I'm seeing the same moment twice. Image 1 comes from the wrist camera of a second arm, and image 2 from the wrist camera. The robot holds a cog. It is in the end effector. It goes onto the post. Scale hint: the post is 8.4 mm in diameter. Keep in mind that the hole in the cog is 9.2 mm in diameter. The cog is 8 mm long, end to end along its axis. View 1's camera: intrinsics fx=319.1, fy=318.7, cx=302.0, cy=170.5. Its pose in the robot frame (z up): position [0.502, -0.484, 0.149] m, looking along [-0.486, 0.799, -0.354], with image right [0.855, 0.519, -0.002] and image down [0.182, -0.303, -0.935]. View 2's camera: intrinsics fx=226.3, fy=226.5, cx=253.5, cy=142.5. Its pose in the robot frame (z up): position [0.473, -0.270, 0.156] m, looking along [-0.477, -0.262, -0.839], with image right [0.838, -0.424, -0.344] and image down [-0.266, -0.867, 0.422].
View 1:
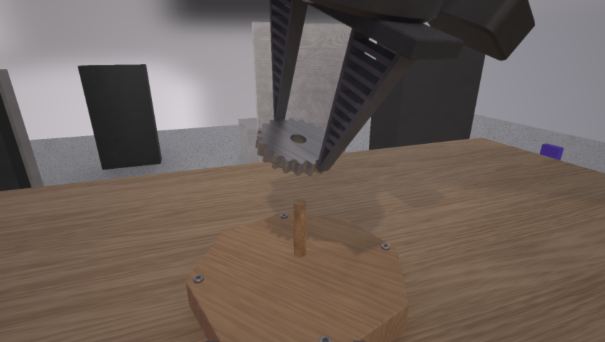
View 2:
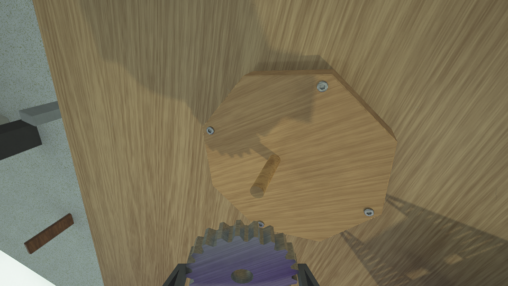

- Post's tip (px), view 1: (299, 201)
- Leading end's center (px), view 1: (295, 150)
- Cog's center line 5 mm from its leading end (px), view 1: (297, 143)
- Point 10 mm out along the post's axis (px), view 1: (299, 187)
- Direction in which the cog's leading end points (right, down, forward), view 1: [-0.19, 0.78, 0.60]
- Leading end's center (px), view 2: (243, 259)
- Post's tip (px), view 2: (256, 192)
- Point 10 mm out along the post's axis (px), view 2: (250, 203)
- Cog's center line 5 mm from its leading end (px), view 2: (242, 269)
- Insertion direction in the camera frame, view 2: [0.34, -0.42, 0.84]
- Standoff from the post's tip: 37.0 mm
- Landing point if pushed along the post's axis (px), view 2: (267, 204)
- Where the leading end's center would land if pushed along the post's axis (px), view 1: (296, 208)

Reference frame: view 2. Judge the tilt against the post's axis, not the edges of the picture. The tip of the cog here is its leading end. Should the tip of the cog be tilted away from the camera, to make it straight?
No

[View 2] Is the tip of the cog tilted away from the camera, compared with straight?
Yes

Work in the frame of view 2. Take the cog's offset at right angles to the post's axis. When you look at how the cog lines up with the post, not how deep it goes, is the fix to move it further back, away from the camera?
No

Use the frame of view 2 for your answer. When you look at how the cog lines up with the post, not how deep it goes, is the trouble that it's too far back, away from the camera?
Yes

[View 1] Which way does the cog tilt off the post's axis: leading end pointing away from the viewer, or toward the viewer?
Away

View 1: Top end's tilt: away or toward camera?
toward
